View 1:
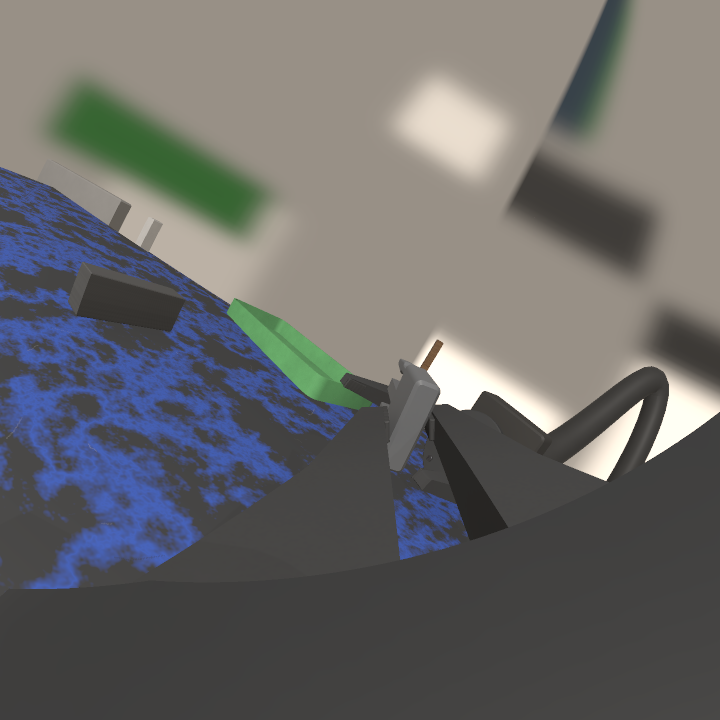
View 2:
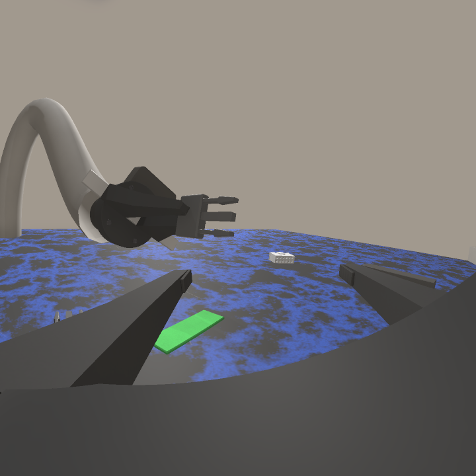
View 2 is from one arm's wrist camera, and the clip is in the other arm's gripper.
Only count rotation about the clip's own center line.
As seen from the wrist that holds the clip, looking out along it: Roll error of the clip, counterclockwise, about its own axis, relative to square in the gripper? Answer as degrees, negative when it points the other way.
-23.7
